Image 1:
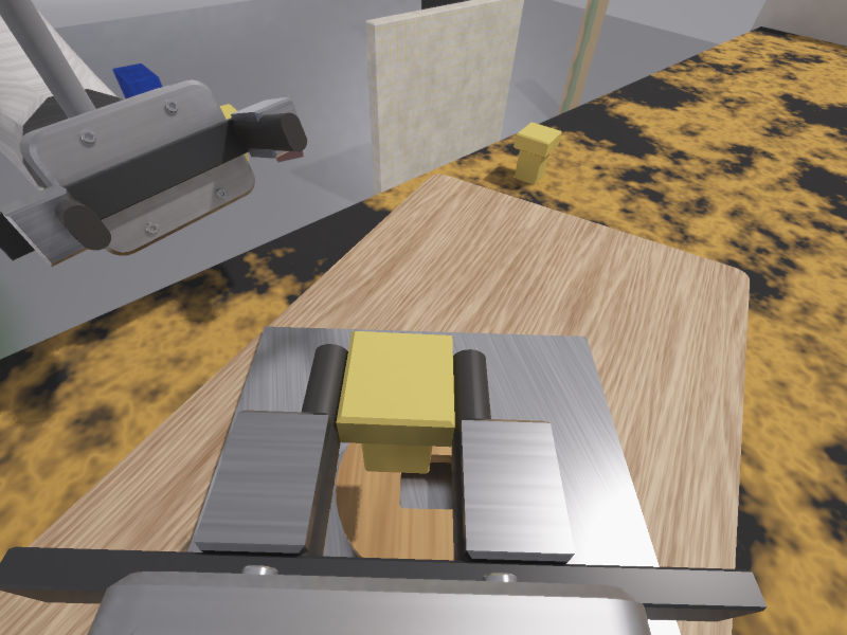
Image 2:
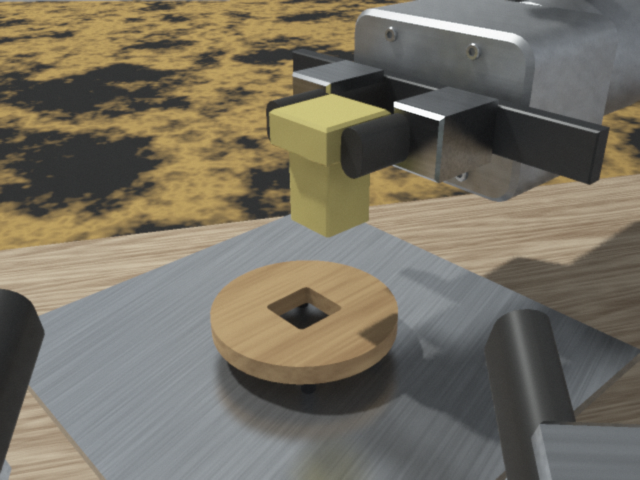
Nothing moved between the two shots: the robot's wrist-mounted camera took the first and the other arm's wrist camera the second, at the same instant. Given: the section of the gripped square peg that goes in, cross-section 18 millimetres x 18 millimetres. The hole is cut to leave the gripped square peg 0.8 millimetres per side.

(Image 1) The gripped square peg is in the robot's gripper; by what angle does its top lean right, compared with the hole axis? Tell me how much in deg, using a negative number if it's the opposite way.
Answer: 0.6
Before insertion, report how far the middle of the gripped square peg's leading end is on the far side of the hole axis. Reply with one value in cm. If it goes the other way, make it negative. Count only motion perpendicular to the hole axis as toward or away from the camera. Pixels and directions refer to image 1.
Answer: -0.4
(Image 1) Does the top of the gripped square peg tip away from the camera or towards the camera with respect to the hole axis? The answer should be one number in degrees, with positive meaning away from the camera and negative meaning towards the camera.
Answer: -0.7
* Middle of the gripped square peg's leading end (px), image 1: x=398, y=441
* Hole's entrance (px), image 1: x=427, y=480
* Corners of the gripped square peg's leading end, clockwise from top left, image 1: x=371, y=412, x=429, y=415, x=429, y=473, x=364, y=471
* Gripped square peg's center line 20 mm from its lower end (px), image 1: x=399, y=407
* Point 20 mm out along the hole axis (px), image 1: x=430, y=456
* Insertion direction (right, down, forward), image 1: [-0.04, 0.68, 0.74]
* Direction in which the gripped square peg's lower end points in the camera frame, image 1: [-0.05, 0.67, 0.74]
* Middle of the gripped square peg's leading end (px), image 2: x=329, y=219
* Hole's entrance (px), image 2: x=304, y=307
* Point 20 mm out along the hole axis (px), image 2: x=302, y=257
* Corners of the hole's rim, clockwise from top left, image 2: x=264, y=306, x=306, y=286, x=343, y=308, x=301, y=330
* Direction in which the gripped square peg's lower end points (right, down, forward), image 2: [0.02, 0.88, 0.47]
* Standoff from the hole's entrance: 3.7 cm
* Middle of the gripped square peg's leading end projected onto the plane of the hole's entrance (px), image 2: x=330, y=315
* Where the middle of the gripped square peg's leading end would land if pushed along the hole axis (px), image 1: x=399, y=489
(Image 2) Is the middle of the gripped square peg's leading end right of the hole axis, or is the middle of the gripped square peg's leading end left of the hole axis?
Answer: Right
